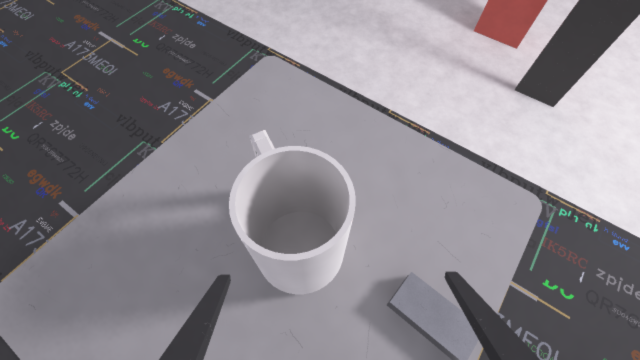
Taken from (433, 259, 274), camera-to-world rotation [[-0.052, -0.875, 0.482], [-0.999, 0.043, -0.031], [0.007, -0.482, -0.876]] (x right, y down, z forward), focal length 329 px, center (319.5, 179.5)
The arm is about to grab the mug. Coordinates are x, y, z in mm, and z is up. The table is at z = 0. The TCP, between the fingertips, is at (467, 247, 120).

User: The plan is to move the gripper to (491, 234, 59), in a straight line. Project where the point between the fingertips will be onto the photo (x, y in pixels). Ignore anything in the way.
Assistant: (350, 258)

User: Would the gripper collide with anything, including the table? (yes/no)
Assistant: yes
